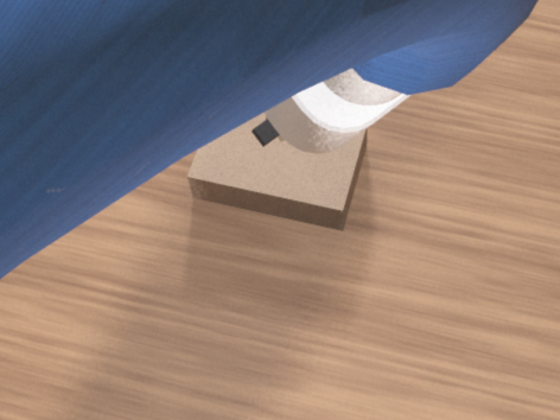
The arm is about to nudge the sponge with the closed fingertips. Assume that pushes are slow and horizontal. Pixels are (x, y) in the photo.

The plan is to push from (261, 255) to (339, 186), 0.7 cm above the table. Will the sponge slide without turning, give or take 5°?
No.
